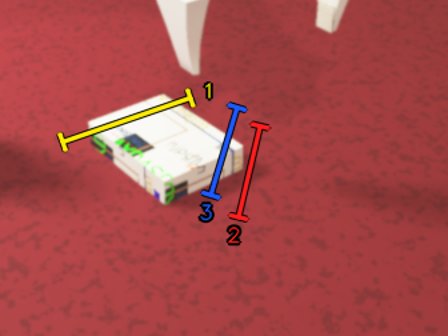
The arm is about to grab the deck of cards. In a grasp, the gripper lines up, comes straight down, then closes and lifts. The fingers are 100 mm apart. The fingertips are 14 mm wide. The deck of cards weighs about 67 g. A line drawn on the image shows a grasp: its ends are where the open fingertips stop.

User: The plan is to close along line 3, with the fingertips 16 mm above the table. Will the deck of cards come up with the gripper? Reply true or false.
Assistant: false
